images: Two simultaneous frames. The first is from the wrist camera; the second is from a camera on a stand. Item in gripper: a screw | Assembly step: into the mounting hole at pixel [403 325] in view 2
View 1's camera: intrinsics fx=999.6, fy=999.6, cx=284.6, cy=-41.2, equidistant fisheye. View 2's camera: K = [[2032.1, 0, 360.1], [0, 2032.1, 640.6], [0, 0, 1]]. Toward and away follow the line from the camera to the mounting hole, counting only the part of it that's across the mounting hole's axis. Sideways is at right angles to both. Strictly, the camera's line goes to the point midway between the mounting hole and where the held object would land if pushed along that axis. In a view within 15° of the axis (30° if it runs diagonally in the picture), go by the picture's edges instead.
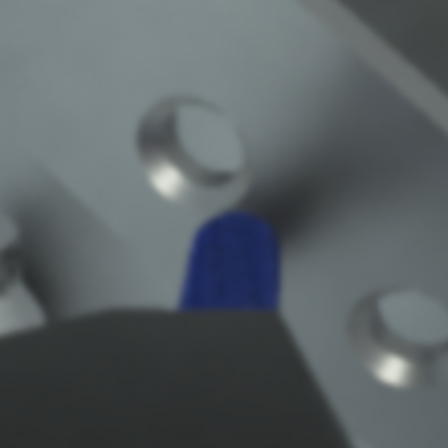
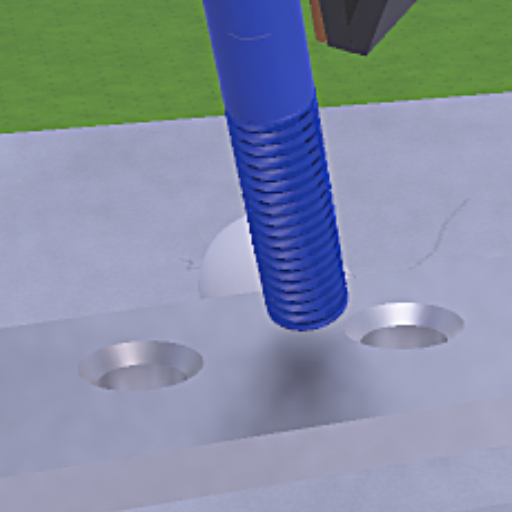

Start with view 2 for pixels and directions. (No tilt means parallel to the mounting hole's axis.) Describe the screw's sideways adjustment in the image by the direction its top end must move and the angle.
Right, 5.6°
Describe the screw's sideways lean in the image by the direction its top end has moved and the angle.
Left, 5.6°
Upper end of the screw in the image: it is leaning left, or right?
left
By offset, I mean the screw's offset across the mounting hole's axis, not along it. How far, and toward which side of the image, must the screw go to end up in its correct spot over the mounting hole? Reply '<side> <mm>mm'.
right 11mm
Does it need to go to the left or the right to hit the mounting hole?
right
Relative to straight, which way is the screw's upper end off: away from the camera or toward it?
Its upper end is off toward the camera.
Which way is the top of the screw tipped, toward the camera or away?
toward
